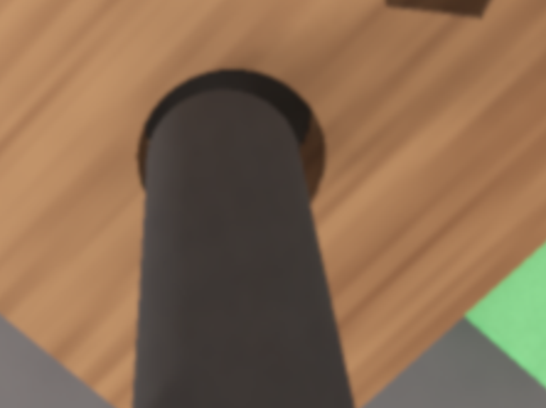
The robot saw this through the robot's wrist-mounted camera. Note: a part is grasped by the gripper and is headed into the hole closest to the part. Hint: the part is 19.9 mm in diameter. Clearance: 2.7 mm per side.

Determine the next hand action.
It's lined up and straight, so guide it straight in.
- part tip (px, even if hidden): (222, 157)
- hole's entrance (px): (231, 159)
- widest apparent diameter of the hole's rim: 190 px
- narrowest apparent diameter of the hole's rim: 176 px
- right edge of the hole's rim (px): (326, 151)
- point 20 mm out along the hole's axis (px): (237, 217)
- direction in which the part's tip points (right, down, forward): [0.00, -0.35, 0.94]
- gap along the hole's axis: 2.6 mm
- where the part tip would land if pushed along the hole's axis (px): (222, 150)
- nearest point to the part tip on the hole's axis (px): (232, 166)
